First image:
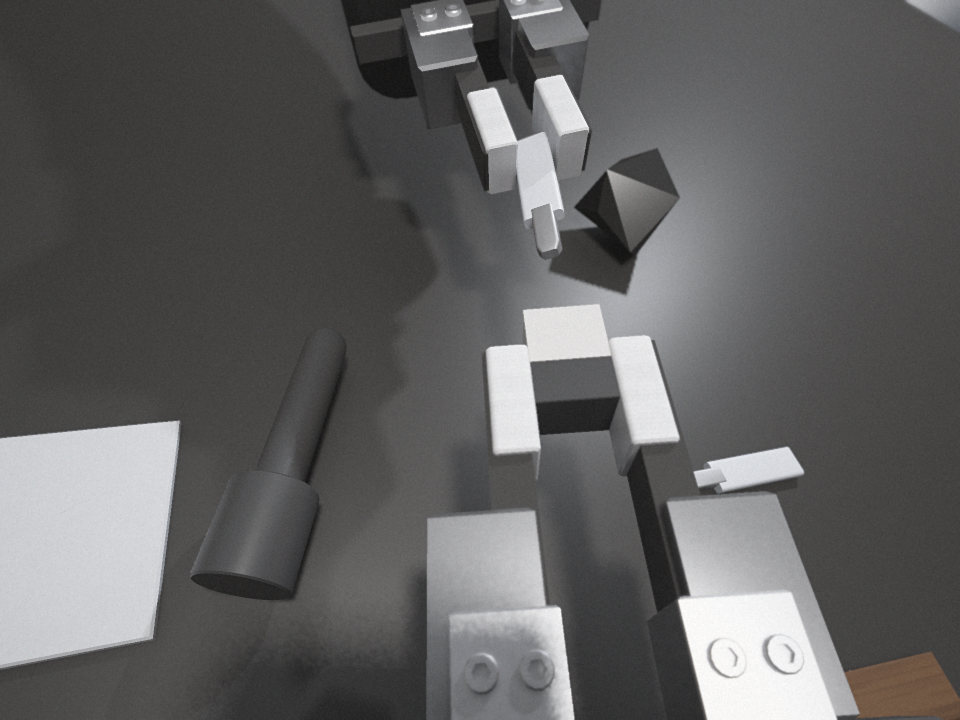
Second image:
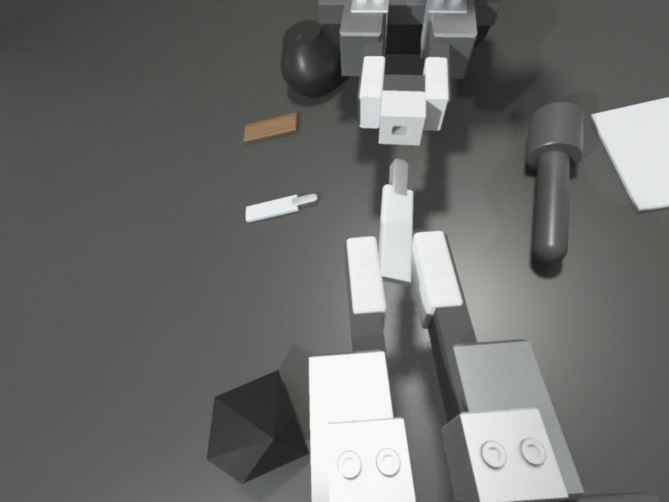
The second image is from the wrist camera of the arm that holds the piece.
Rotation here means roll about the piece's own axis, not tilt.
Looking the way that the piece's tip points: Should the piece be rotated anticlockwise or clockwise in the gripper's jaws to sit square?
Anticlockwise

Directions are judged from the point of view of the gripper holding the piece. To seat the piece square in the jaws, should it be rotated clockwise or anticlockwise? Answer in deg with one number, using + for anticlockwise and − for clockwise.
17
